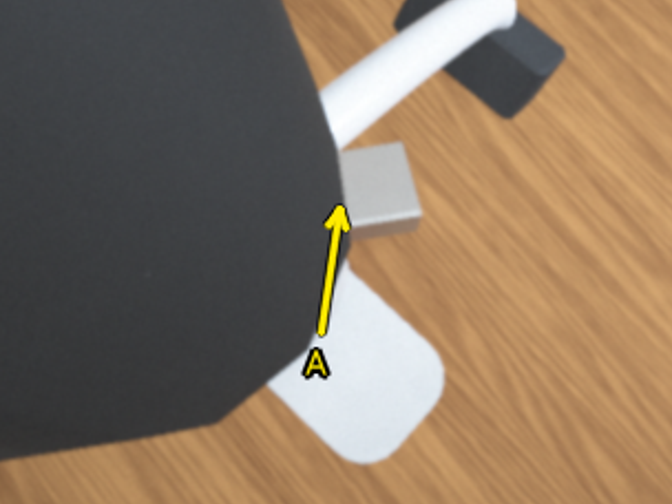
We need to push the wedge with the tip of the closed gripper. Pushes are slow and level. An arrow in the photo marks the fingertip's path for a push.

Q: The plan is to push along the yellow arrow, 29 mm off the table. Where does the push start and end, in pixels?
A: From [321, 332] to [339, 209]

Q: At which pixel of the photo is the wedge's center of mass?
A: [364, 200]

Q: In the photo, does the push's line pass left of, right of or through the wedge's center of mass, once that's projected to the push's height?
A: Left of it

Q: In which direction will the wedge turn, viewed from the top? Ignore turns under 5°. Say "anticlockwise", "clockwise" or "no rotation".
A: clockwise
